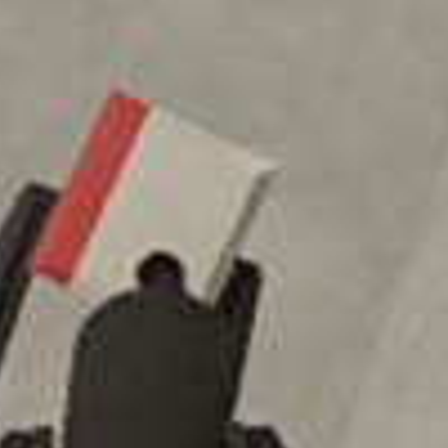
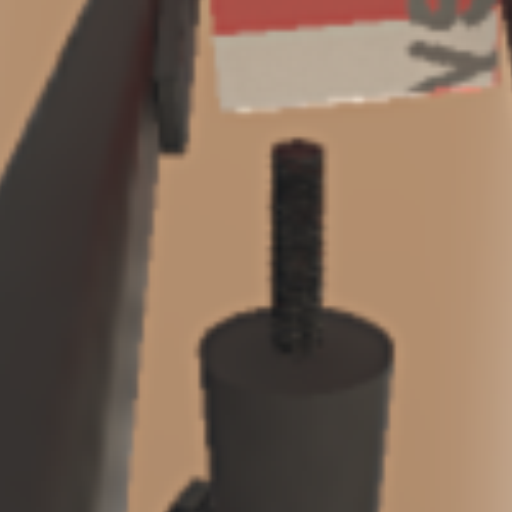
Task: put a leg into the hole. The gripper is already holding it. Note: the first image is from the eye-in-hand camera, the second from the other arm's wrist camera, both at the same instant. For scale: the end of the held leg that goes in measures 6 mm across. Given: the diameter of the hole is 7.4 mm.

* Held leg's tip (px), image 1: (166,291)
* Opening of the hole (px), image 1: (160,276)
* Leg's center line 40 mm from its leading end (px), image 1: (147,424)
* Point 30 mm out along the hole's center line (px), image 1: (161,289)
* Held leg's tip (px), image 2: (297,148)
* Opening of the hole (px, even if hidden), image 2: (307,74)
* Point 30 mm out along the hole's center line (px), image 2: (319,280)
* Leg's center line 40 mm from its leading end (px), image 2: (295,472)
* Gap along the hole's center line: 9.0 mm
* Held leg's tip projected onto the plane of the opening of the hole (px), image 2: (293,82)
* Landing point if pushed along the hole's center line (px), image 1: (166,286)
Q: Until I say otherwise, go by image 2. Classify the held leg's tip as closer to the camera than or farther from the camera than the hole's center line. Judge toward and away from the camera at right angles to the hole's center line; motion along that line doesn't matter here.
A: Closer
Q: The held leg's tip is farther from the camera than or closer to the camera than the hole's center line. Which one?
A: Closer
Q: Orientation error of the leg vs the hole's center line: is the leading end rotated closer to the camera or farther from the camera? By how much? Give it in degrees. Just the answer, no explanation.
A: Farther, 19.5°
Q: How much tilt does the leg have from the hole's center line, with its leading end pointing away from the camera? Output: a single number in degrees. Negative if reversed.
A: 19.5
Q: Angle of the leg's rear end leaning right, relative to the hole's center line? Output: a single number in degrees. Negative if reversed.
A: -3.7
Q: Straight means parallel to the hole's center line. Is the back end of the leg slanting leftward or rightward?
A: It slants leftward.
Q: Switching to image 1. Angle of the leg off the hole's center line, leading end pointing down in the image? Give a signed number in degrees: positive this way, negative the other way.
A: -19.4
